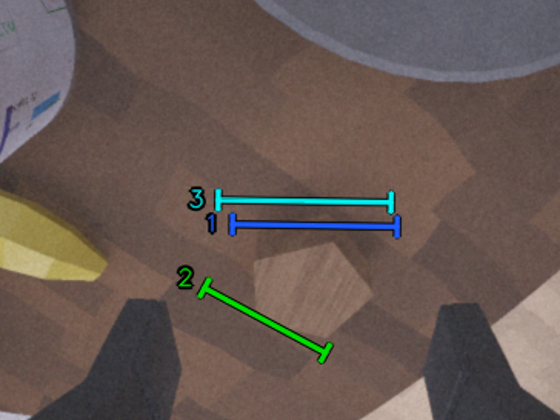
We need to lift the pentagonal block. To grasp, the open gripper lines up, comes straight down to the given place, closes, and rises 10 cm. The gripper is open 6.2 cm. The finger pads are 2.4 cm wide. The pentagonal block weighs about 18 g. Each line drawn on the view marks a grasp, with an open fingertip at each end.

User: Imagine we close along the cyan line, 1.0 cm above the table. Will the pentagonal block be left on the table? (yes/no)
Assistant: yes
